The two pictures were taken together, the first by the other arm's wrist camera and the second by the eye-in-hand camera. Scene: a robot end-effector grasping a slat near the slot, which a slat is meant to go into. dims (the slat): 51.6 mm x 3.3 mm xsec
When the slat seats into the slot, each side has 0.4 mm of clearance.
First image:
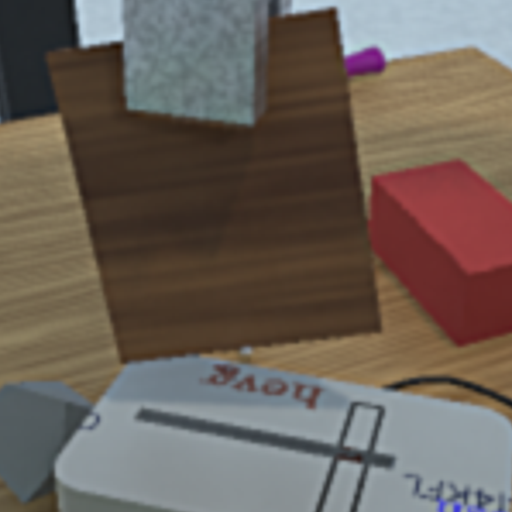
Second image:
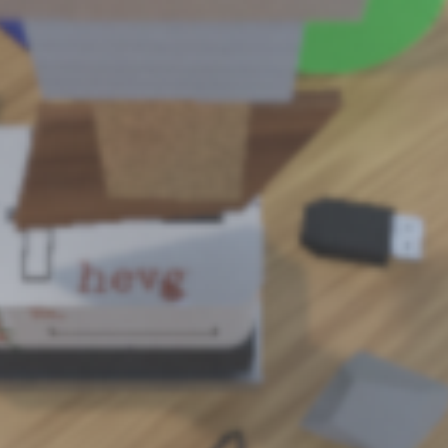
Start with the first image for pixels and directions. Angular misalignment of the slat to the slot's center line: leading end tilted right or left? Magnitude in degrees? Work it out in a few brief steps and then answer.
Leading end at [250, 345]
30 mm back along its center line: [222, 197]
If it were straight, that would be at [253, 205]
The difference has a component of 32.5 px left
At about 5.52 px/mm, that's 32.5 / 5.52 = 5.9 mm
Its back end leans asin(5.9 / 30) = 11° that way, so its leading end points right
So: right, 11°
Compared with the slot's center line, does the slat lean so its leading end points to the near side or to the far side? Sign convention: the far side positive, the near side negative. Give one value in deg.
-11
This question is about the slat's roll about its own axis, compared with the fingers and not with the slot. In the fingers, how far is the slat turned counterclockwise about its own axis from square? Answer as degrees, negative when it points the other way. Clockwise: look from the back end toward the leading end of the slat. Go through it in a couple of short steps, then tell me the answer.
Across its leading end, its midline runs from [123, 361] to [382, 329]
Square in the fingers, that would run from [131, 350] to [380, 340]
So it's rolled about 11° counterclockwise
So: 11
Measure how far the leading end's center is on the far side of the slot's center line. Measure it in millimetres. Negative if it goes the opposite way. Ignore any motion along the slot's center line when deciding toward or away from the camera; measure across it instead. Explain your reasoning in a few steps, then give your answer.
The first image: leading end at [250, 345], slot at [262, 437]
The second image: leading end at [131, 214], slot at [115, 214]
Let g be the gap along the axis, d the offset away from the first image's camera, and s the offset to the right in the first image
s ≈ -2.8 mm
In the first image it looks 17.6 mm out along the axis: 0.78 g + 0.63 d + 0.01 s = 17.6
In the second image it looks -0.6 mm out along the axis: 0.43 g - 0.9 d - 0.08 s = -0.6
Solving: g = 15.8 mm, d = 8.5 mm
So: 8.5
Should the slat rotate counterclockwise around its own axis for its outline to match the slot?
no
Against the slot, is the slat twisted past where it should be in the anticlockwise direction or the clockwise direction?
anticlockwise
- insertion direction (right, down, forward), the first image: [-0.05, 0.87, 0.49]
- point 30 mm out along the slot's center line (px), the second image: [105, 153]
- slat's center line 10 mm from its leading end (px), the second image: [140, 200]
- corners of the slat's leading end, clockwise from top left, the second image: [13, 217], [240, 198], [242, 212], [14, 232]
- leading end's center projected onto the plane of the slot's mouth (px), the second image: [135, 243]
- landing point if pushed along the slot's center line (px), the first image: [249, 410]
